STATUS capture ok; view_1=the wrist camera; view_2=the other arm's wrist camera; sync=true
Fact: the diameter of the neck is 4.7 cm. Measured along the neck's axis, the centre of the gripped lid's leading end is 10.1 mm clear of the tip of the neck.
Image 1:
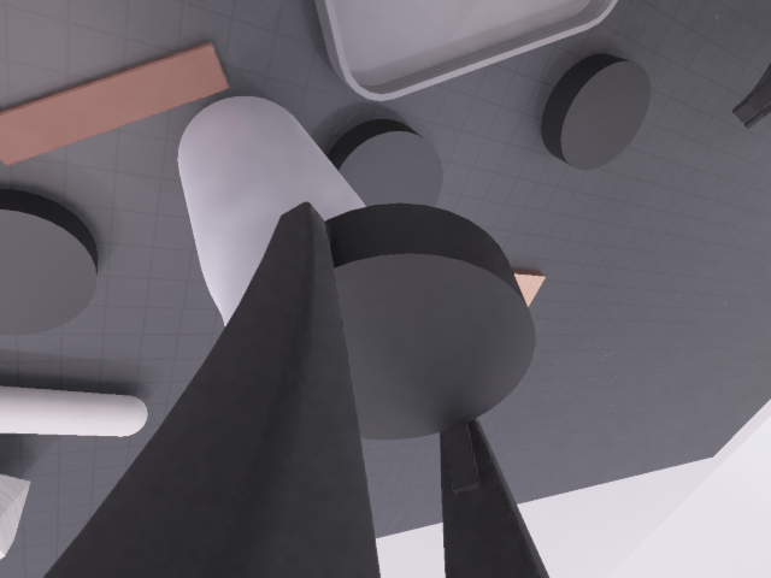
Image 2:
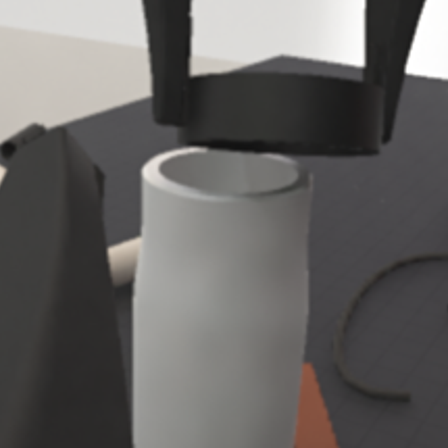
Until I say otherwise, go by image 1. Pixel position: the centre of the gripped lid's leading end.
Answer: [392, 308]
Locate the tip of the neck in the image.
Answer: [334, 338]
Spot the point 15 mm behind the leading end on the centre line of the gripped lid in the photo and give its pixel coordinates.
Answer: [398, 361]
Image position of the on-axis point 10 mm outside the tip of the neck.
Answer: [348, 366]
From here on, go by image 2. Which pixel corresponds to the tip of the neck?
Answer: [228, 170]
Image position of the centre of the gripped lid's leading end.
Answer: [277, 149]
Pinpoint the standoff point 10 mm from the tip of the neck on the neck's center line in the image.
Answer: [230, 134]
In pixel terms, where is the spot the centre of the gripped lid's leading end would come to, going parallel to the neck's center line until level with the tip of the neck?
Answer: [274, 186]
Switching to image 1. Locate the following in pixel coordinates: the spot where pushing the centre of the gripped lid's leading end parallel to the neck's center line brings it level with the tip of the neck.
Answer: [374, 281]
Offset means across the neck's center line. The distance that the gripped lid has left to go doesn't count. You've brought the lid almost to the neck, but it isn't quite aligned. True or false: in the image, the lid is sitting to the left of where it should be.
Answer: False
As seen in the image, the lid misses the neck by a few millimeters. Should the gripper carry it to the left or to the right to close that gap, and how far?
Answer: To the left, 14.7 mm
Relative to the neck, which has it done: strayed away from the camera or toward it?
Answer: toward
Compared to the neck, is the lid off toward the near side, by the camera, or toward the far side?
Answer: Toward the near side, 9.4 mm.
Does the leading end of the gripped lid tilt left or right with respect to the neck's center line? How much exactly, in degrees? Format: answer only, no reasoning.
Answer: right, 18.9°
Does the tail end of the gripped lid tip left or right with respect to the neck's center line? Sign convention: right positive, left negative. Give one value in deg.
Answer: -18.9
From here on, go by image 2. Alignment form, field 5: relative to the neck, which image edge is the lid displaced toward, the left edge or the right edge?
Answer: Right edge
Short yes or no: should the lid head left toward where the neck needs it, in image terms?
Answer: Yes
